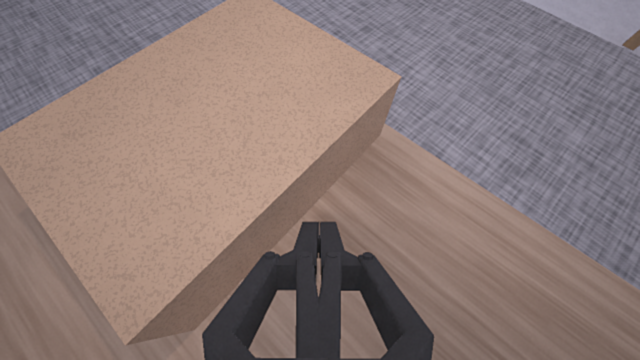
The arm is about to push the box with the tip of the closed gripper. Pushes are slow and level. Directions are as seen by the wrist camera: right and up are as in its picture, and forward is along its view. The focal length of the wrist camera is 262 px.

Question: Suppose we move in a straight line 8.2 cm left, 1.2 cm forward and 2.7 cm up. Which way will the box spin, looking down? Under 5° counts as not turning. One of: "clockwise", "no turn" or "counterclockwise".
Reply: clockwise

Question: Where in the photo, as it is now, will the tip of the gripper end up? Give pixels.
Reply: (194, 186)

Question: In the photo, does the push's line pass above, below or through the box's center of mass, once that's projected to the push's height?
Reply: Below it

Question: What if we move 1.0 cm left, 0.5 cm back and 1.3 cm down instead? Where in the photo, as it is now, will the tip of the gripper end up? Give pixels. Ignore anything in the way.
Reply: (301, 253)

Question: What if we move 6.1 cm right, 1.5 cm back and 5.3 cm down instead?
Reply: (429, 332)

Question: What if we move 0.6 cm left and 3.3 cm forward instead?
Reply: (311, 222)

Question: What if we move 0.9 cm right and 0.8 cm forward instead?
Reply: (333, 228)

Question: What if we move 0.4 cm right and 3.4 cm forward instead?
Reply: (325, 221)
